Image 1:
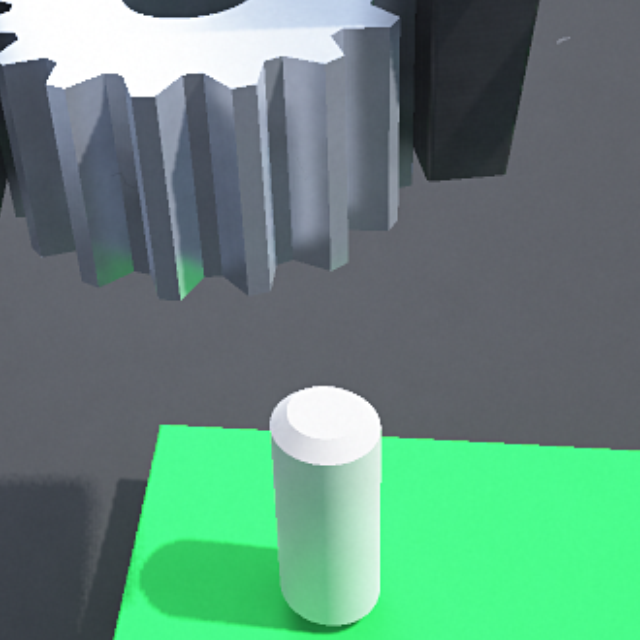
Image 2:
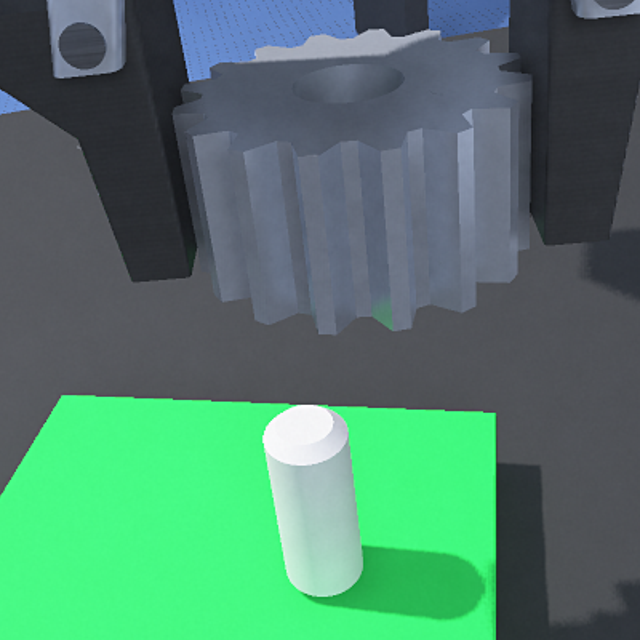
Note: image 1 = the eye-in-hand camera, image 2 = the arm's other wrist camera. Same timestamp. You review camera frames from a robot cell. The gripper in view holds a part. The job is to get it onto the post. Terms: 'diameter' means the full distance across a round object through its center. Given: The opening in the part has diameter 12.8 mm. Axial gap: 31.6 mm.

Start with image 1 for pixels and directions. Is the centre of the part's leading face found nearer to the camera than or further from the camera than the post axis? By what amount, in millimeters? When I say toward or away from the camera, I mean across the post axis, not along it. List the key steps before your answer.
Image 1: bottom at (208, 174), post at (324, 411)
Image 2: bottom at (361, 240), post at (304, 424)
Let g be the gap along the axis, d the offset away from image 1's camera, and s the offset to the right in image 1
s ≈ -10.8 mm
In image 1 it looks 23.7 mm out along the axis: 0.72 g + 0.69 d + 0.04 s = 23.7
In image 2 it looks 21.2 mm out along the axis: 0.75 g - 0.65 d + 0.11 s = 21.2
Solving: g = 31.6 mm, d = 2.0 mm
Answer: 2.0 mm further

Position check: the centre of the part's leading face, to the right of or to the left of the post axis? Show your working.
Bottom at (208, 174), post at (324, 411)
Gap along the axis ≈ 31.6 mm
Pushed straight on, it lands at (229, 402)
Its miss has a component of 94.5 px to the left
Scale that way ≈ 8.72 px/mm
Offset = 94.5 / 8.72 = 10.8 mm
Answer: Left

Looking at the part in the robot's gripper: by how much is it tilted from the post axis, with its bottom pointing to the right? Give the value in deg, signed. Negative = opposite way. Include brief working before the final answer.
Bottom at (208, 174)
10 mm back along its center line: (199, 89)
If it were straight, that would be at (200, 88)
The difference has a component of 0.5 px to the left
At about 10.24 px/mm, that's 0.5 / 10.24 = 0.0 mm
Its tail end leans asin(0.0 / 10) = 0° that way
Answer: 0
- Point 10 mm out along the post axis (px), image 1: (322, 344)
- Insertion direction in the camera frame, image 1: [0.13, 0.85, 0.52]
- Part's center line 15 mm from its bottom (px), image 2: (351, 128)
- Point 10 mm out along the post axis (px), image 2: (296, 370)
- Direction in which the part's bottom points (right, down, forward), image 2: [0.12, 0.87, 0.48]
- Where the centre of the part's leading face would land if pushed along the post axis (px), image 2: (378, 431)
